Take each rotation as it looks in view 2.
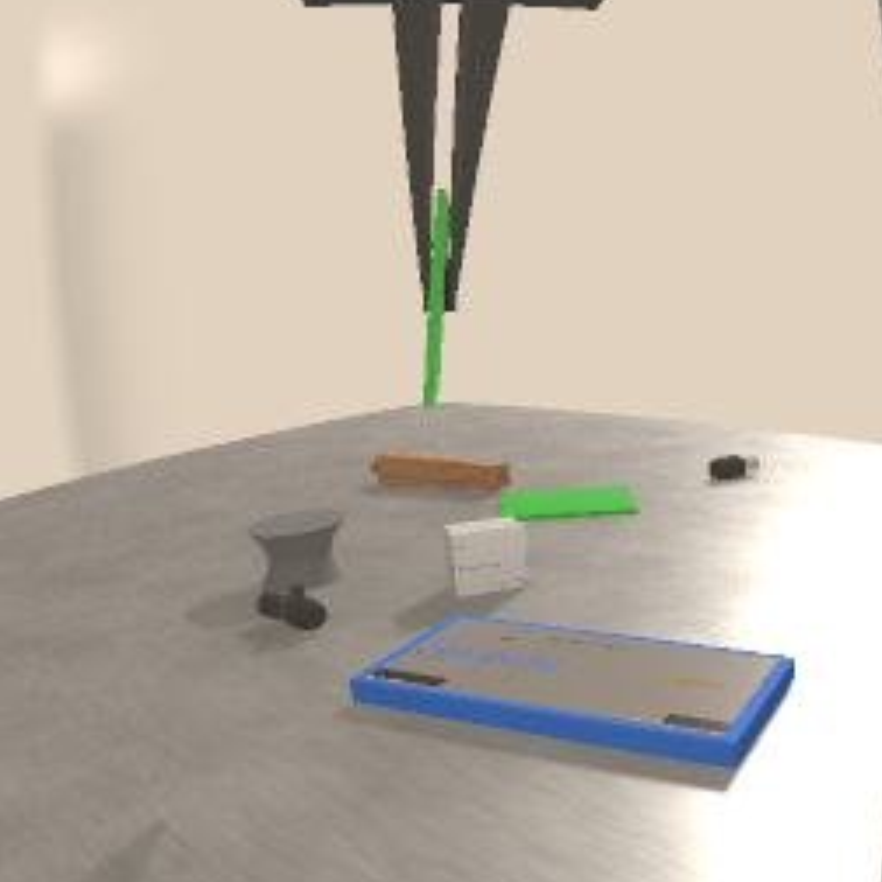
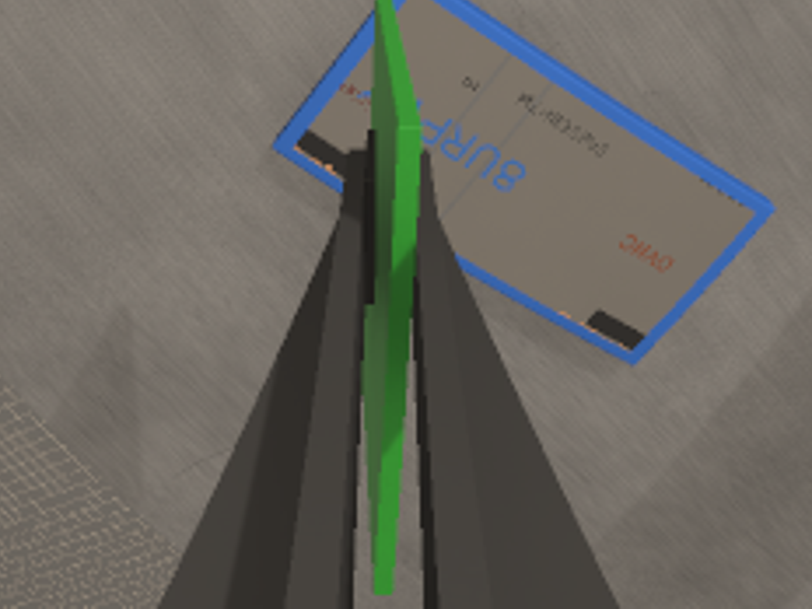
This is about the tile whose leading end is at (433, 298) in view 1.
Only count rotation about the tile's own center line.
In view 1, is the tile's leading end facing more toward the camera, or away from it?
Toward

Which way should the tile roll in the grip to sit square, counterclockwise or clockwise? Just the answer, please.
Clockwise
